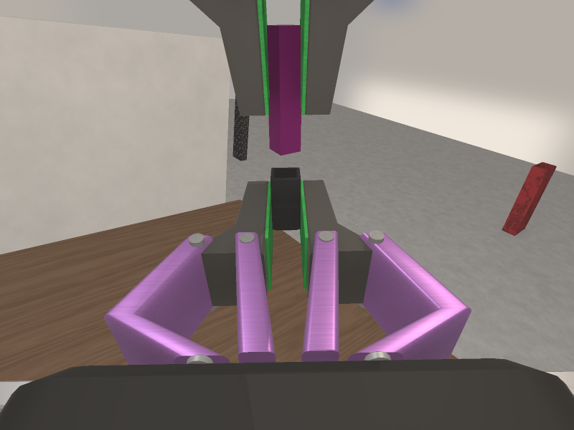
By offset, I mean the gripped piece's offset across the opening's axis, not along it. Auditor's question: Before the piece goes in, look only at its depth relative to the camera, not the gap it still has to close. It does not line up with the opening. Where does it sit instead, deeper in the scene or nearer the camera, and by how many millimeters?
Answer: Nearer the camera, 1.5 mm
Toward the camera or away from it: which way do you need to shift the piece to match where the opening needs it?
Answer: Away
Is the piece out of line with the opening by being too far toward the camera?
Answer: Yes
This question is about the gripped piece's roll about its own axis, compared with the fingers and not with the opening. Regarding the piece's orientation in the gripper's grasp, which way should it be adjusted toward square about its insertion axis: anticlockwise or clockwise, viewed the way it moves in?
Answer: Clockwise
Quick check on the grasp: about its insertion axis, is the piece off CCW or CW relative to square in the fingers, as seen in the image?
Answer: CCW
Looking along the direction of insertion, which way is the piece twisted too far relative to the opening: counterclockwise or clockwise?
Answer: counterclockwise
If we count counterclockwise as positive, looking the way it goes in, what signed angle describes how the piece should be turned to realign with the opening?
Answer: -30°
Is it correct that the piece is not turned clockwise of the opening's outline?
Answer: Yes
